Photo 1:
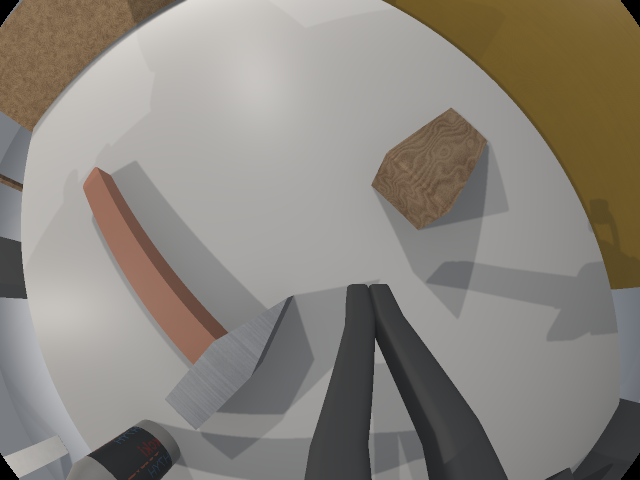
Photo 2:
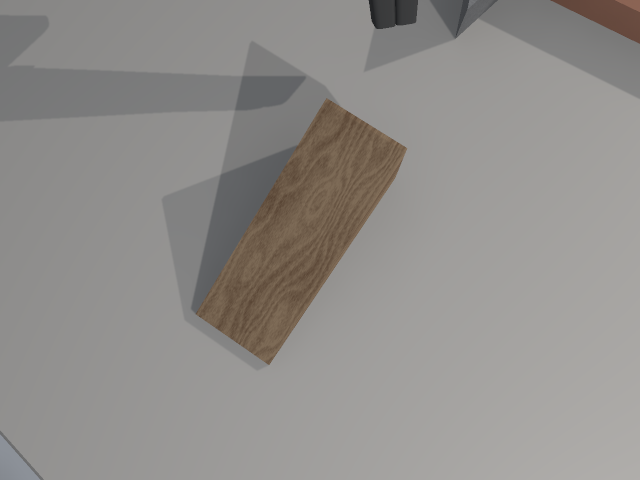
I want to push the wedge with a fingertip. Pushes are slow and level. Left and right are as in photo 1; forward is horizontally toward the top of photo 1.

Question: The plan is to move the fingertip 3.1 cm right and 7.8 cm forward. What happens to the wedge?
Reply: It slides, and turns clockwise by about 15° (seen from above).

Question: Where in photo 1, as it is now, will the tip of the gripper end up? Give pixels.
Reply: (412, 151)

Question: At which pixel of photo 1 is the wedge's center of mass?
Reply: (435, 162)

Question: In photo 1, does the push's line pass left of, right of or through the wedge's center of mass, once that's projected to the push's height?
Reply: Left of it
